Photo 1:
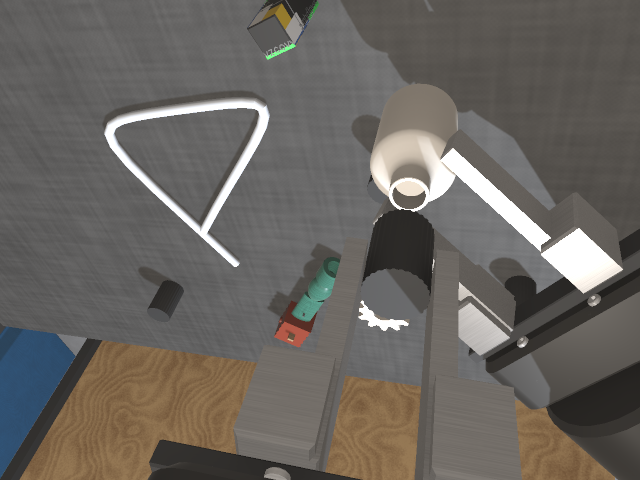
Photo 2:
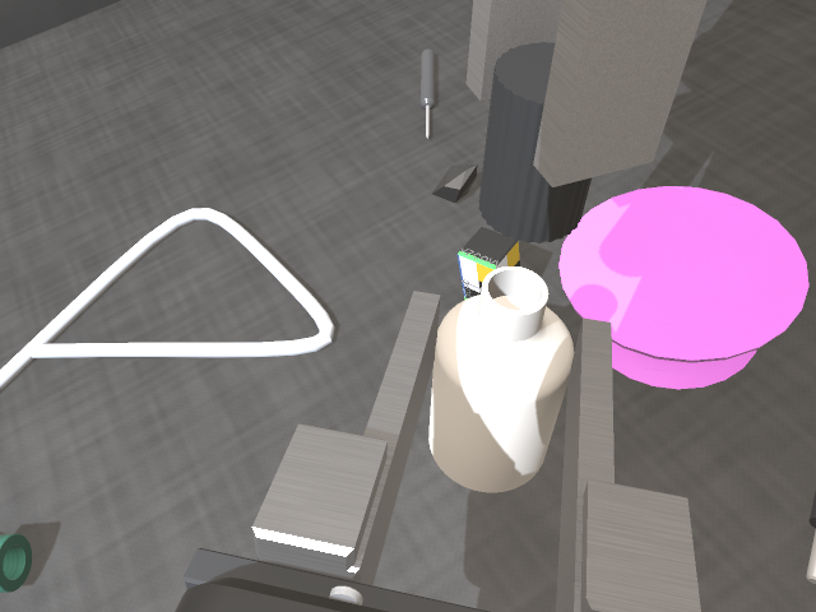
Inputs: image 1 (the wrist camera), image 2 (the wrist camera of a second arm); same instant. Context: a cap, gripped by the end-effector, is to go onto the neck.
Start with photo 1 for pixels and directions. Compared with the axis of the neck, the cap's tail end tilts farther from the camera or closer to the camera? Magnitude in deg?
0°
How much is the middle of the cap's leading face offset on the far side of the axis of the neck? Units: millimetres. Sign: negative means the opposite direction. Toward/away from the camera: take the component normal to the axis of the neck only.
0.1
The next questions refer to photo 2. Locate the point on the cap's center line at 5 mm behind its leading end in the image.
[533, 188]
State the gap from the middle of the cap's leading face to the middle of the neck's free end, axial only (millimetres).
24.0
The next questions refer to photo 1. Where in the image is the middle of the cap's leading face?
[403, 234]
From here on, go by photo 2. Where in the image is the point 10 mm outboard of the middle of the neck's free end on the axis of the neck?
[521, 257]
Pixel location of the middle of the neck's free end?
[515, 289]
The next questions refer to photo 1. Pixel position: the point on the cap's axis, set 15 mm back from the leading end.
[399, 262]
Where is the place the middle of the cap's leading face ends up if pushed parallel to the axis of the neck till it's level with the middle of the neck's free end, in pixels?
[408, 195]
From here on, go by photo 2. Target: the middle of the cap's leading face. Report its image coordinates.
[530, 207]
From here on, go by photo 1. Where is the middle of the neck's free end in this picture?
[408, 195]
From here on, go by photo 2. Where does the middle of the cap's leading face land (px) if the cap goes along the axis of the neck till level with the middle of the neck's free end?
[514, 289]
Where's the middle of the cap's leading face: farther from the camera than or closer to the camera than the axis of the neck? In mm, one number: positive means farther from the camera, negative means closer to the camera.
0.0
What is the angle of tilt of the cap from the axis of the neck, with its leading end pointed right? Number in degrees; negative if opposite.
0
